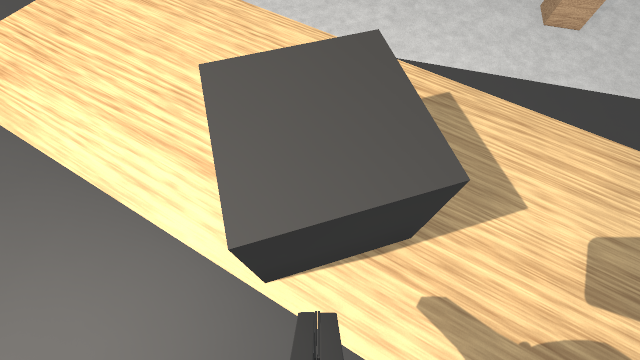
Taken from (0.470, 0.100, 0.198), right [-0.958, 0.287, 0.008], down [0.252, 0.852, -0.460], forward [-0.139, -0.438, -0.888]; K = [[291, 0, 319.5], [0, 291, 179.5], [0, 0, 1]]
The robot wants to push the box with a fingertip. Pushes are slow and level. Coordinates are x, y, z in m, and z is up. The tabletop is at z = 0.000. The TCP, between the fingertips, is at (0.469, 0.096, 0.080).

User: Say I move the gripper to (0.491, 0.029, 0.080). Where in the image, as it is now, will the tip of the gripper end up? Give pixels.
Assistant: (227, 177)

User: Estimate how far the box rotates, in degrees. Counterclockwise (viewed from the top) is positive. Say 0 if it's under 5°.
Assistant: -25
